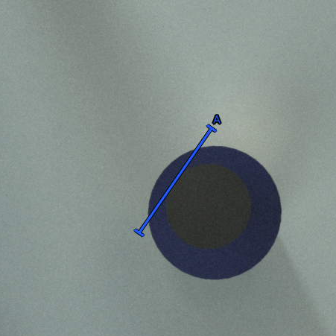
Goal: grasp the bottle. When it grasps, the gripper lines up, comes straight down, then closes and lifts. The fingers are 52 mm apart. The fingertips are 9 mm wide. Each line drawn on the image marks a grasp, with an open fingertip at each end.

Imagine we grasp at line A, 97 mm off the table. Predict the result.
It slips out as the fingers close.
